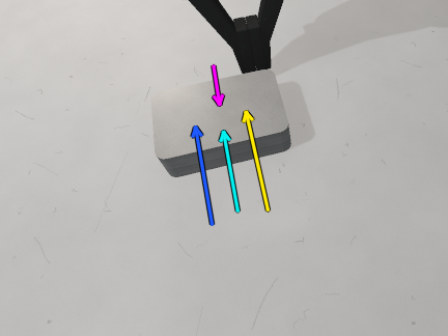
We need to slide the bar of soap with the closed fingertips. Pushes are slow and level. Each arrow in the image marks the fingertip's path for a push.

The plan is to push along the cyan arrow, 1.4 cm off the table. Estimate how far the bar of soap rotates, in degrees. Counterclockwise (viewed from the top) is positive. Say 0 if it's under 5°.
0

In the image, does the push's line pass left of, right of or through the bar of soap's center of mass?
Through it

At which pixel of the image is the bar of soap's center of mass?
(222, 121)

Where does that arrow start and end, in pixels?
From (237, 210) to (223, 132)
